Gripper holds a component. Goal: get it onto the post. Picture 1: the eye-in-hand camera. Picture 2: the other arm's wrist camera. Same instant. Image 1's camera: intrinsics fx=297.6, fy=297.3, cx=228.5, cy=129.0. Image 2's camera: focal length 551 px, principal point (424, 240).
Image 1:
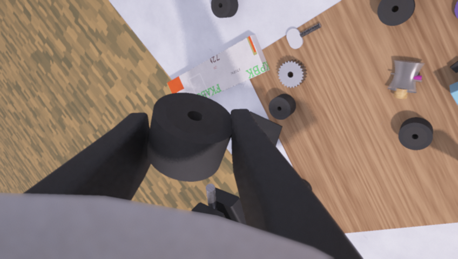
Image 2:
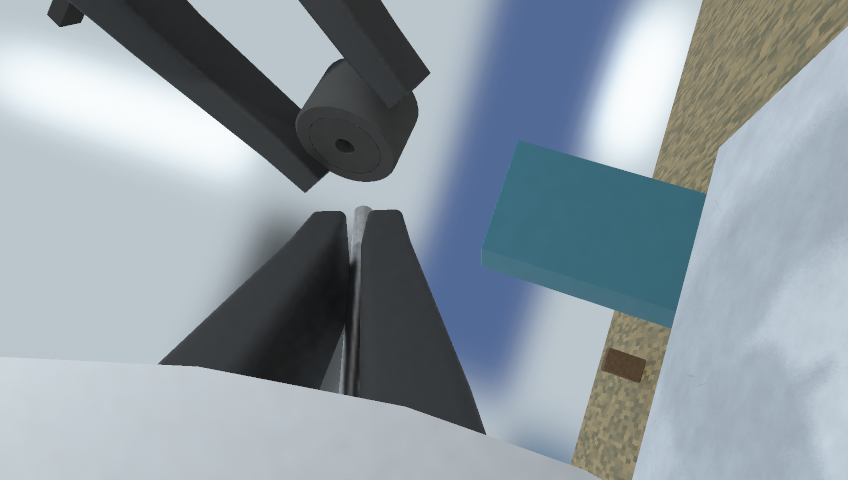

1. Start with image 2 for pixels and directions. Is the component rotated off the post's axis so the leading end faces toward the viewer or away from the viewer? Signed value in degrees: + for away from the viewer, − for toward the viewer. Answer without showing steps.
+10

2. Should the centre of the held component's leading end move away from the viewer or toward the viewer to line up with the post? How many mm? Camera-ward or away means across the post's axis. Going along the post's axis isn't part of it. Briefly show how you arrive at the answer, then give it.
Image 2: leading end at (344, 146), post at (363, 212)
Image 1: leading end at (184, 154), post at (210, 187)
Let g be the gap along the axis, d the offset away from image 2's camera, and s the offset to the right in image 2
s ≈ -6.8 mm
In image 2 it looks 19.1 mm out along the axis: 0.73 g - 0.69 d - 0.02 s = 19.1
In image 1 it looks 15.6 mm out along the axis: 0.51 g + 0.54 d + 0.67 s = 15.6
Solving: g = 32.4 mm, d = 6.8 mm
Answer: toward, 6.8 mm

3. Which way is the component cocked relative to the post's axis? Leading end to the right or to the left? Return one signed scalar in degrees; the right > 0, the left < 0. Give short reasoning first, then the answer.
Leading end at (344, 146)
20 mm back along its center line: (369, 102)
If it were straight, that would be at (349, 106)
The difference has a component of 19.6 px to the right
At about 3.16 px/mm, that's 19.6 / 3.16 = 6.2 mm
Its back end leans asin(6.2 / 20) = 18° that way, so its leading end points to the left
Answer: -18
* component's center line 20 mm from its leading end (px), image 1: (194, 117)
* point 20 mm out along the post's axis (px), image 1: (207, 165)
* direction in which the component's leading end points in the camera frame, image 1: [-0.29, 0.76, 0.58]
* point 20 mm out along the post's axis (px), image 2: (367, 159)
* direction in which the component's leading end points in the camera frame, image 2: [-0.31, 0.79, -0.52]
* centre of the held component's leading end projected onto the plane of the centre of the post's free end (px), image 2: (335, 227)
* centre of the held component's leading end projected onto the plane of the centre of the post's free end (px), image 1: (192, 192)

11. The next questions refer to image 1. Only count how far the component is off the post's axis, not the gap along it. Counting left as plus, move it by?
-9.5 mm

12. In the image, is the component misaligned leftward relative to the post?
Yes
